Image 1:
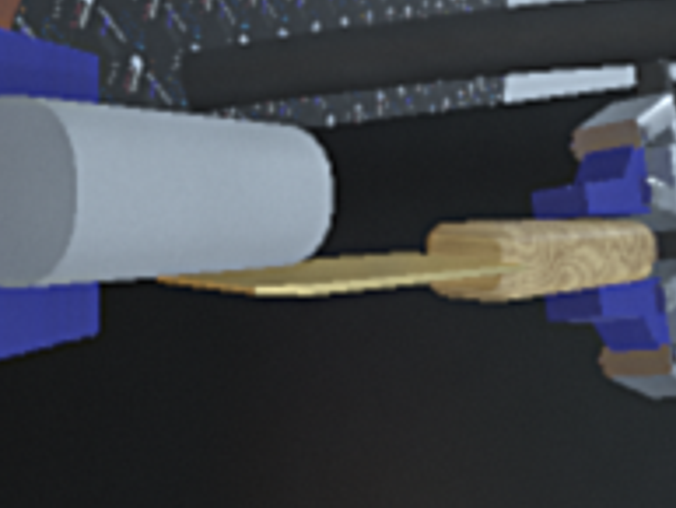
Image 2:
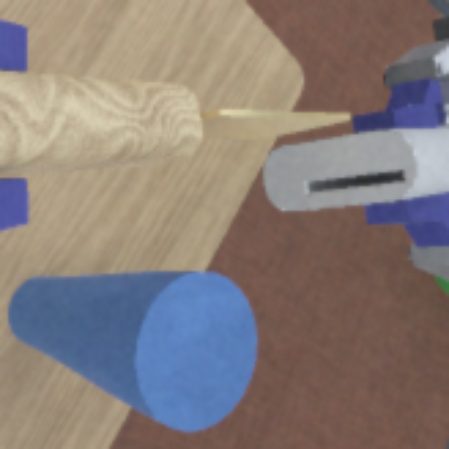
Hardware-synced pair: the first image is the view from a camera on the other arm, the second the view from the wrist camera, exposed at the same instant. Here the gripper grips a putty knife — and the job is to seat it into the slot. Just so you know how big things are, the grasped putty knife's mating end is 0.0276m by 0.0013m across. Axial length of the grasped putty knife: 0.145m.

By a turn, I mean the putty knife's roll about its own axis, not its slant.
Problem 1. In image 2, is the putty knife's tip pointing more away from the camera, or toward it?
away
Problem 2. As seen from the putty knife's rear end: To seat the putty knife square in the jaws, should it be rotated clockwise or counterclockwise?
clockwise
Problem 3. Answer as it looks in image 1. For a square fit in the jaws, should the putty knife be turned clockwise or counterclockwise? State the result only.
counterclockwise
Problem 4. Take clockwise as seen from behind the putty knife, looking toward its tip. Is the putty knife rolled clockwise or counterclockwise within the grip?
counterclockwise
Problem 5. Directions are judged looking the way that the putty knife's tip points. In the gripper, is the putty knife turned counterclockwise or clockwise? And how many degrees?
10.6° counterclockwise
